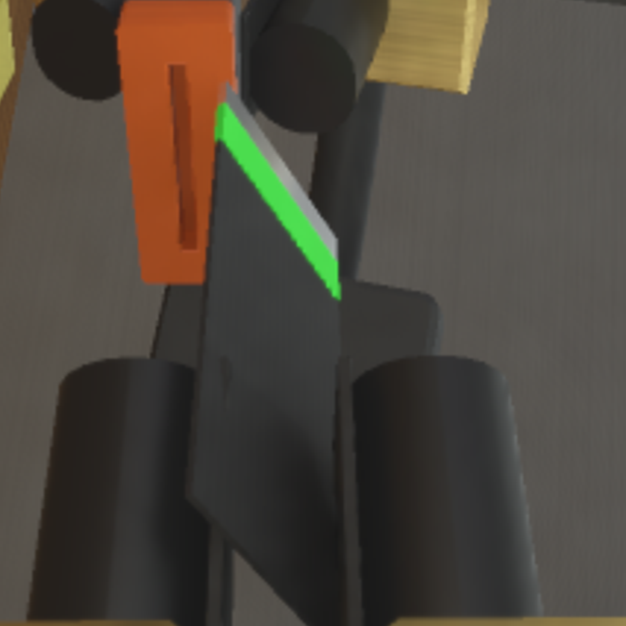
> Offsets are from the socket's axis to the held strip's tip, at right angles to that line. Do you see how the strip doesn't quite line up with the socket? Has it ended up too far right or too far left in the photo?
It's ended up too far right.
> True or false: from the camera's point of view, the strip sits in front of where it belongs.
True
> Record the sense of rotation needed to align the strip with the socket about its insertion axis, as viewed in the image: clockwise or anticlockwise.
clockwise
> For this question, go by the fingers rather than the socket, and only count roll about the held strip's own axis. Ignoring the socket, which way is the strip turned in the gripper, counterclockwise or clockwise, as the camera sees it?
It's turned counterclockwise in the gripper.
